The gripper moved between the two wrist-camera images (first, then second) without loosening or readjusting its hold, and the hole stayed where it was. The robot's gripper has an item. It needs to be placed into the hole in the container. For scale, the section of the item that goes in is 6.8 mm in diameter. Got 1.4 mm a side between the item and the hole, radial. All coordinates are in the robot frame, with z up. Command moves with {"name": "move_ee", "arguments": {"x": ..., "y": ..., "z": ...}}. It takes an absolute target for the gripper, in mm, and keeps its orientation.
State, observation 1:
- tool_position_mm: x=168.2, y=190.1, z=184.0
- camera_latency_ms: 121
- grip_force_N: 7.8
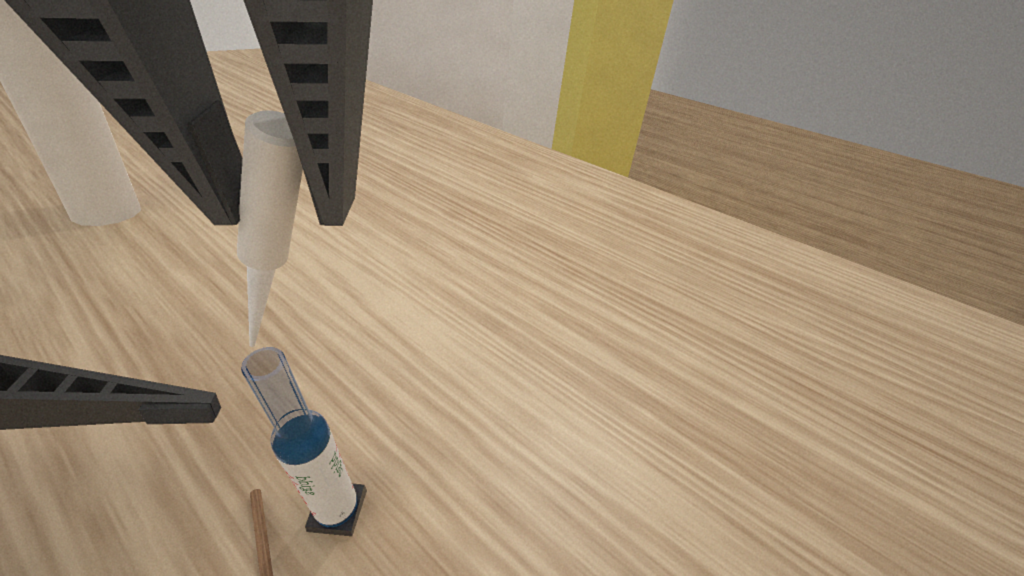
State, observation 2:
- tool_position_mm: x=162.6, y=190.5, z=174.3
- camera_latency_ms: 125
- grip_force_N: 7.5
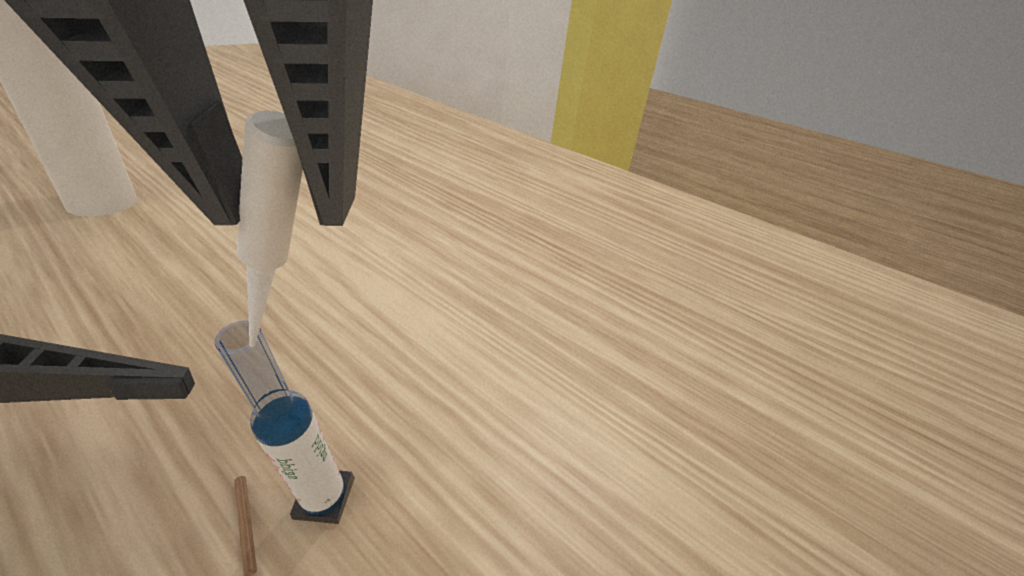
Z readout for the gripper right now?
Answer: 174.3 mm

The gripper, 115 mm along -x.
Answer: {"name": "move_ee", "arguments": {"x": 47.6, "y": 190.5, "z": 174.3}}
